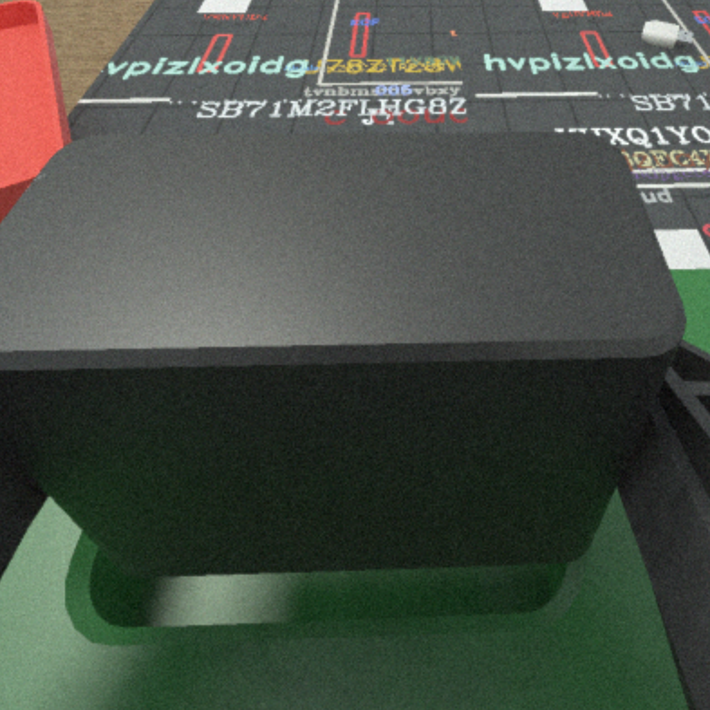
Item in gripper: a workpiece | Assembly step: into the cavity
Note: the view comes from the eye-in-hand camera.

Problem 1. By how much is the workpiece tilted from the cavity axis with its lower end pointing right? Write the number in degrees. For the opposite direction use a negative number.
0
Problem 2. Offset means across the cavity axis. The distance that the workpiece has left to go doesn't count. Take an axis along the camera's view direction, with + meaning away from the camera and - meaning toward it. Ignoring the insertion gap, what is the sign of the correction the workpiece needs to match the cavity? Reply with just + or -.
+
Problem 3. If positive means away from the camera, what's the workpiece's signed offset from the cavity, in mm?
-2.1 mm
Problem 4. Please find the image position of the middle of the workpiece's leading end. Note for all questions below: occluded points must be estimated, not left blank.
[364, 455]
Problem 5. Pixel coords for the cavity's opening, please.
[340, 475]
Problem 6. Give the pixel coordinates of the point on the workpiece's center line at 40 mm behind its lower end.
[334, 254]
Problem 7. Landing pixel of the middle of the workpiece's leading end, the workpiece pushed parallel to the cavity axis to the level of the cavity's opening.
[369, 483]
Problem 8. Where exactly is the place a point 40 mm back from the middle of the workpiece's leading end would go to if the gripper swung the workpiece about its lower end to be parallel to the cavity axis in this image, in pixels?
[335, 254]
